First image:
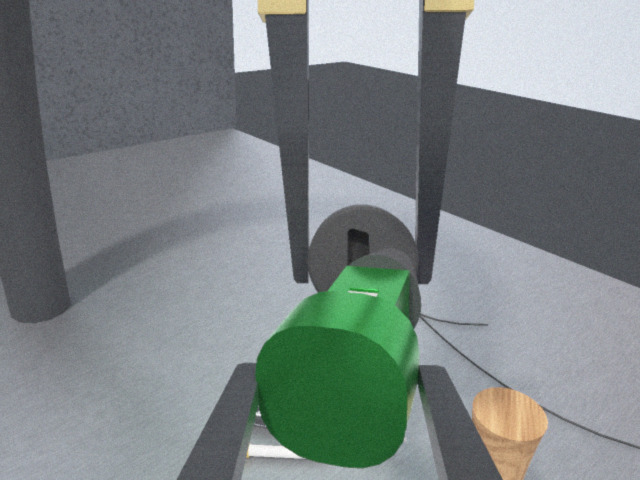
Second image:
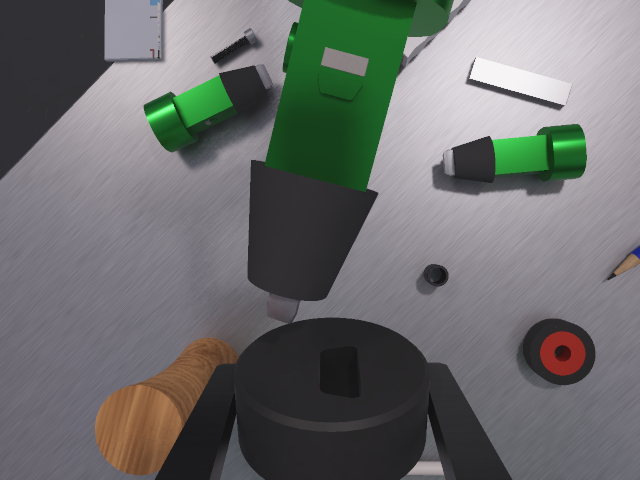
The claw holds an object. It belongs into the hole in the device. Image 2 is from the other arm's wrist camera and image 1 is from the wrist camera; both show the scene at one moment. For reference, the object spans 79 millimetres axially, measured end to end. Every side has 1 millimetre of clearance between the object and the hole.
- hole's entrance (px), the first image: [358, 253]
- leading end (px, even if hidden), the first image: [393, 269]
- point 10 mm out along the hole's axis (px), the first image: [359, 257]
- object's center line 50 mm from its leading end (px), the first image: [360, 335]
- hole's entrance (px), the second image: [339, 370]
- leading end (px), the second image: [280, 311]
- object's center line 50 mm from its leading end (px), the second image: [344, 61]
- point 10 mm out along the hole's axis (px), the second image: [339, 326]
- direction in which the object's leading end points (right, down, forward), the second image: [-0.25, 0.96, 0.15]
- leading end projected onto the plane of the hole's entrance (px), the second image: [283, 360]
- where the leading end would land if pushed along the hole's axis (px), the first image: [390, 264]

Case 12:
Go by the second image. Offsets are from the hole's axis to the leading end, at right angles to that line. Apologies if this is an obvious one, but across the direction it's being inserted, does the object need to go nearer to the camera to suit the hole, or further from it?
nearer

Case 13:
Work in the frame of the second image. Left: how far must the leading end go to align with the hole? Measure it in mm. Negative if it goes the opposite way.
-12

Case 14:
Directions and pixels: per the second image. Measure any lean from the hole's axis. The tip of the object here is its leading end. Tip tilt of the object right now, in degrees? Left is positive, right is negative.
+15.6°

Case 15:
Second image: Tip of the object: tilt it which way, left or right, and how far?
15.6° to the right

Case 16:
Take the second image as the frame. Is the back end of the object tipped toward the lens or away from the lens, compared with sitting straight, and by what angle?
Away from the lens, 10.3°

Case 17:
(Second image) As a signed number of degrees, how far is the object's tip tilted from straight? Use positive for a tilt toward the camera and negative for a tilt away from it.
+10.3°
